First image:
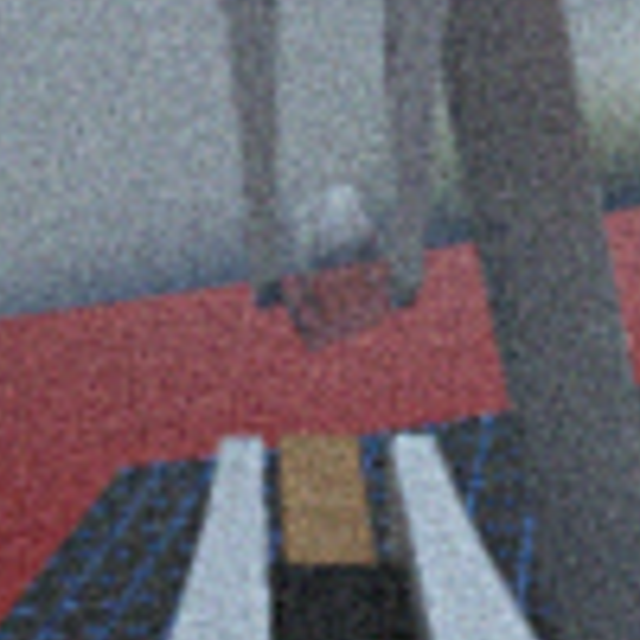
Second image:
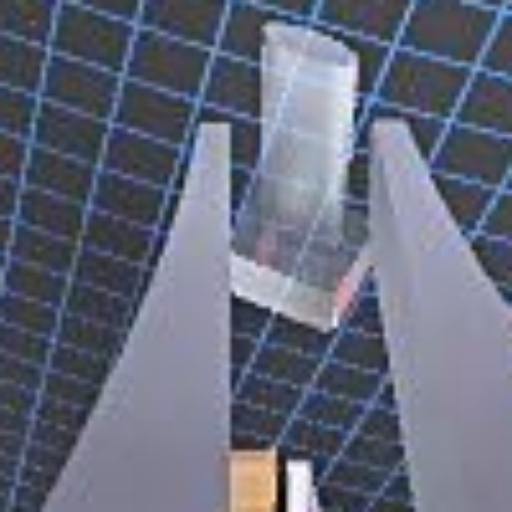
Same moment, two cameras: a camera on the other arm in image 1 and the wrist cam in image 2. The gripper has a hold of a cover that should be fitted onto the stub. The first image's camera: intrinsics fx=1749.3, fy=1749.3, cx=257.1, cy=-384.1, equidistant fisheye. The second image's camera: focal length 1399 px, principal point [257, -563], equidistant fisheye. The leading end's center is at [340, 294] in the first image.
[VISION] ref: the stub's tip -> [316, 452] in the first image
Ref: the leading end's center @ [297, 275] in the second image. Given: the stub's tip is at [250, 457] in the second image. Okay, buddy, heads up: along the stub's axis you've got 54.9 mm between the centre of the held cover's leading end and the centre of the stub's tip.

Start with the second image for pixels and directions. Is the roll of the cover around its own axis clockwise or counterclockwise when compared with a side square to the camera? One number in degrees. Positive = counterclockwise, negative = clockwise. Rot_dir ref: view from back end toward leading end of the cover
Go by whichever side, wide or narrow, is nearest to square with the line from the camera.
-24
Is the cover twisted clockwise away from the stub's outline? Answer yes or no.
Yes
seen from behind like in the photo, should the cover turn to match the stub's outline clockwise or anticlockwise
anticlockwise
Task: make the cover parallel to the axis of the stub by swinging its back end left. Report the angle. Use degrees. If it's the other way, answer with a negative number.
0
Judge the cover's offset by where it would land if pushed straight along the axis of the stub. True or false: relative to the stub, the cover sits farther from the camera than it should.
True
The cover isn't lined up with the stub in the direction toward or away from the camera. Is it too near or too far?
Too far
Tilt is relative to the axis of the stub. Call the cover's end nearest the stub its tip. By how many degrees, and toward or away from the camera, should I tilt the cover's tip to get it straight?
3 degrees, away from the camera.
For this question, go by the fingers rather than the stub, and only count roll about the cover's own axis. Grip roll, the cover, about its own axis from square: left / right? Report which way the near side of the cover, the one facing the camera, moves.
Left
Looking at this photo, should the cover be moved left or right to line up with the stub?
It should be moved left.
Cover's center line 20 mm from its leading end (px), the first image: [332, 250]
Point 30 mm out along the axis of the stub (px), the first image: [305, 341]
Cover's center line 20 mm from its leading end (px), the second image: [302, 186]
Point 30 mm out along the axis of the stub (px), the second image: [250, 381]
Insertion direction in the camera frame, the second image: [0.00, 0.89, 0.45]
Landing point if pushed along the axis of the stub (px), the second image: [287, 435]
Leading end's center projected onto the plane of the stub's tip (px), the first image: [370, 481]
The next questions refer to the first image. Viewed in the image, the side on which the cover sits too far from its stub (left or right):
Right
